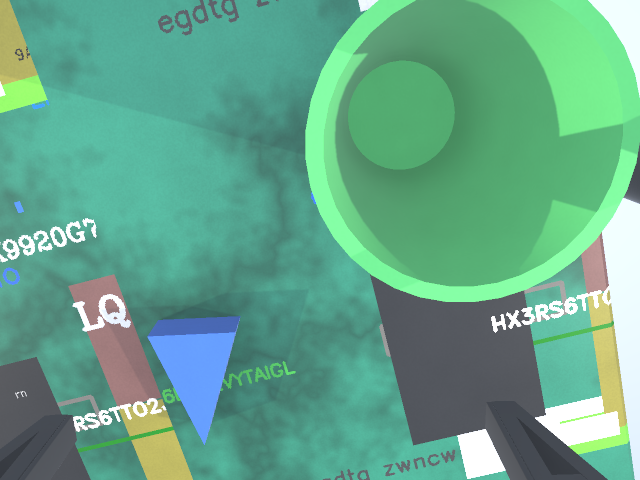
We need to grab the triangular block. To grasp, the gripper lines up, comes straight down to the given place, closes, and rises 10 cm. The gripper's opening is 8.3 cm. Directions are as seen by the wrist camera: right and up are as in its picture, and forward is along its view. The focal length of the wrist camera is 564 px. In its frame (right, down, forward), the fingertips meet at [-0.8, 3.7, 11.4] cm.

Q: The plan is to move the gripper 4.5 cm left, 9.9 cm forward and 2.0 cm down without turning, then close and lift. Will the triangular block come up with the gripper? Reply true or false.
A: false

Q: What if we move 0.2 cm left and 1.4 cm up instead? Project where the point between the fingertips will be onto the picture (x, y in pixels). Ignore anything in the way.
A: [270, 350]

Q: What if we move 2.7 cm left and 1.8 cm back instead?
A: [112, 454]
